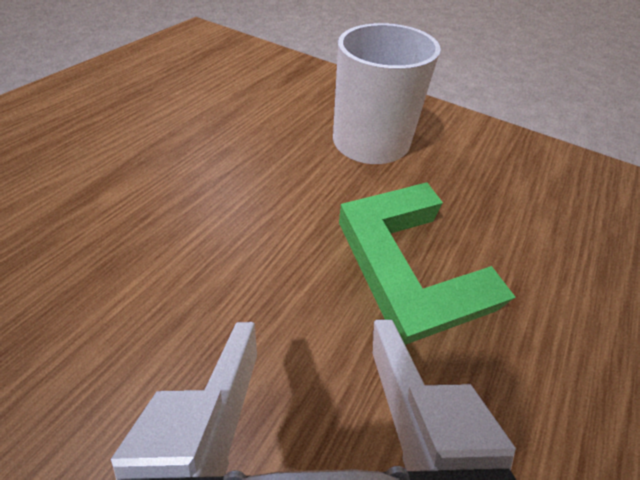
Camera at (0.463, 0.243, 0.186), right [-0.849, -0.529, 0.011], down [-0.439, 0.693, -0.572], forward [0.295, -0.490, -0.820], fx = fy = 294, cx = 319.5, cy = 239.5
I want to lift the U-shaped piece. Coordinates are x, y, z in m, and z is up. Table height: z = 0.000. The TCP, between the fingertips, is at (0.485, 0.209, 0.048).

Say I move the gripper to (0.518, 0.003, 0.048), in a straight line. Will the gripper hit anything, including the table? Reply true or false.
true

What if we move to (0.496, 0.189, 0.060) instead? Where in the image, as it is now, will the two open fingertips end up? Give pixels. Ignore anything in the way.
(260, 283) and (374, 282)

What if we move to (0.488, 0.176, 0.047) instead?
(292, 282) and (395, 281)
